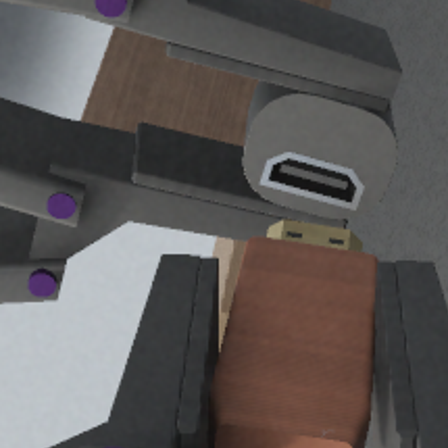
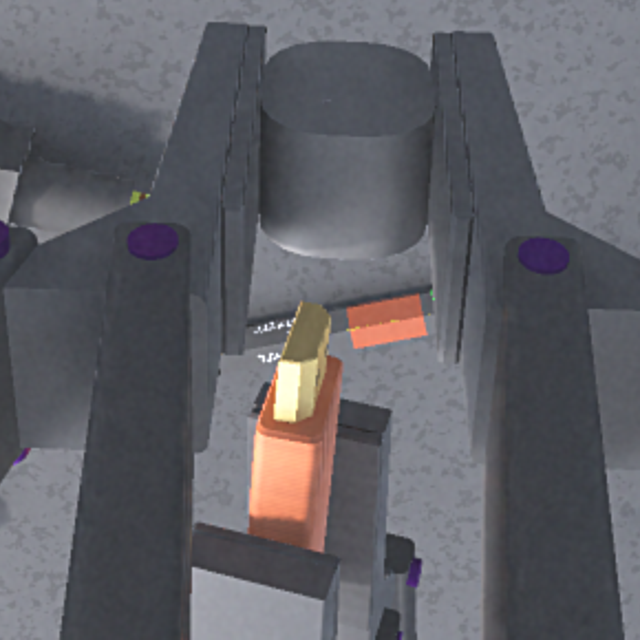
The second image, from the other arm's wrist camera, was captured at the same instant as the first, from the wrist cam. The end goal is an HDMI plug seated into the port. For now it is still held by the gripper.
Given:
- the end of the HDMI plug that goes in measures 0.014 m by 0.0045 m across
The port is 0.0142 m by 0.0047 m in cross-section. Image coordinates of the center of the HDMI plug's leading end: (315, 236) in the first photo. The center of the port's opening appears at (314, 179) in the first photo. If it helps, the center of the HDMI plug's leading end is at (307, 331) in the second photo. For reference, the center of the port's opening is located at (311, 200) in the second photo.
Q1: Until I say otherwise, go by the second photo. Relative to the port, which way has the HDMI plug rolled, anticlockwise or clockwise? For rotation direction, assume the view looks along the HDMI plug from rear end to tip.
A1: anticlockwise
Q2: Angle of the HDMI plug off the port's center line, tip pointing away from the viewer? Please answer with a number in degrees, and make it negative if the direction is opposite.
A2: 4.1
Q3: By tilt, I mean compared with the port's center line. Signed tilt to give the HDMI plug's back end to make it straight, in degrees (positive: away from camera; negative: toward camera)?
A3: +4.1°
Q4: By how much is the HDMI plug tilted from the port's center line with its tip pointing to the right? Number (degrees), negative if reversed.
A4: 3.1
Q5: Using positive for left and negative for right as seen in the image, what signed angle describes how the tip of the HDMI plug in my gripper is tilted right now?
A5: -3.1°
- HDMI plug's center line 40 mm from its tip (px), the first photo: (290, 404)
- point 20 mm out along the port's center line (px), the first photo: (315, 237)
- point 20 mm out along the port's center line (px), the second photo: (307, 333)
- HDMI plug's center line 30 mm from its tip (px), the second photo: (289, 521)
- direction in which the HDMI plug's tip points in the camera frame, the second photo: [0.09, -0.94, -0.32]
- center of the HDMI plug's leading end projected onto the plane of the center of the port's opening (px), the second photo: (312, 200)
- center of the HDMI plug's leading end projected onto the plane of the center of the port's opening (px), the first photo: (314, 178)
